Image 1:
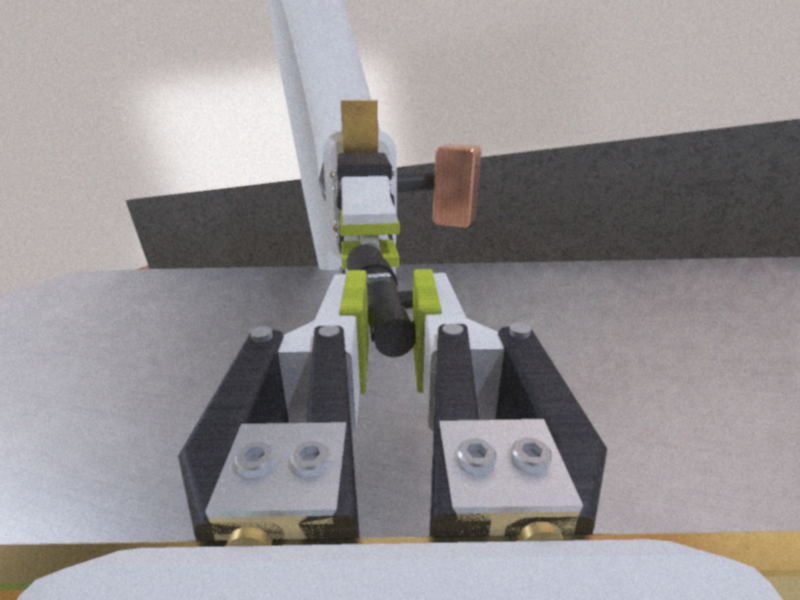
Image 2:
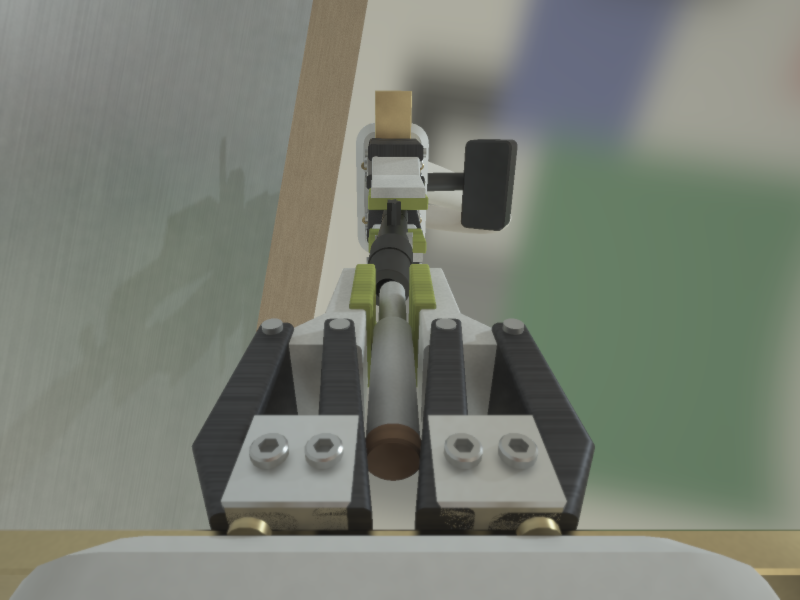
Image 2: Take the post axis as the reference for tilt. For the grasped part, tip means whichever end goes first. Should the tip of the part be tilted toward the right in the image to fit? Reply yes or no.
yes
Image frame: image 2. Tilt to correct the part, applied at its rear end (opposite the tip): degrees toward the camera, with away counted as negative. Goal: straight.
-4.4°
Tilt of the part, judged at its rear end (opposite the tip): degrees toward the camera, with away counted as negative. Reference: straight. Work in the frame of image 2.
4.4°
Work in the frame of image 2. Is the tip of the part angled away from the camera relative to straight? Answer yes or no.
yes
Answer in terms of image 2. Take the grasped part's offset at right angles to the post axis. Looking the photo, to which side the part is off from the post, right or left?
Left
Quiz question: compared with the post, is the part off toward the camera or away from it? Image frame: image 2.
Away from it
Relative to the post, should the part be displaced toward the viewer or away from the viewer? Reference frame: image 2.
Toward the viewer
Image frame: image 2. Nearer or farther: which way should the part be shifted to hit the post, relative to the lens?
Nearer
